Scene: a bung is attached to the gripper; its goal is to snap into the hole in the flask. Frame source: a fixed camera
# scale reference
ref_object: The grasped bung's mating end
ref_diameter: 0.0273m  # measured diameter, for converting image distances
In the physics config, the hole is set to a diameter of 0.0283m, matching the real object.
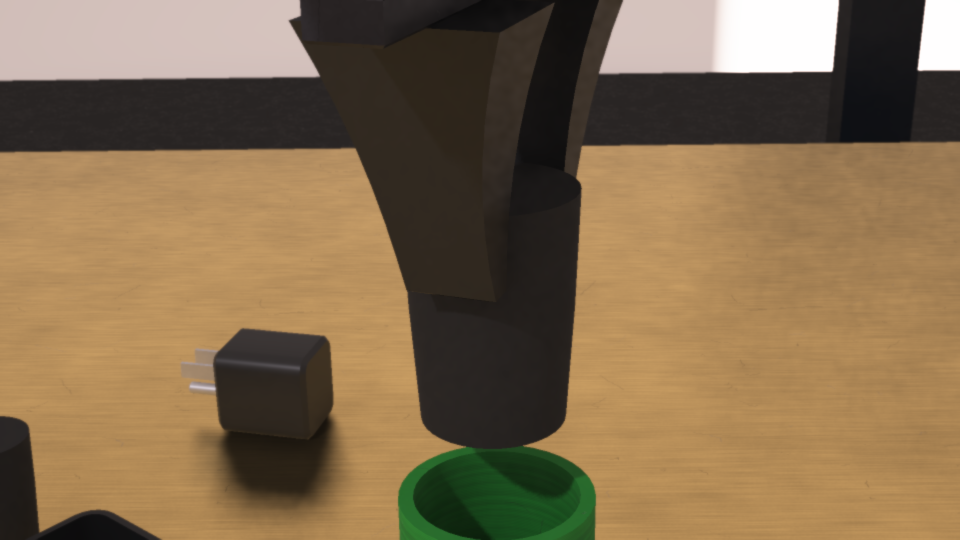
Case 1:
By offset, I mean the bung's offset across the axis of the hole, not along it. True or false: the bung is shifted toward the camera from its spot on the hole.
False
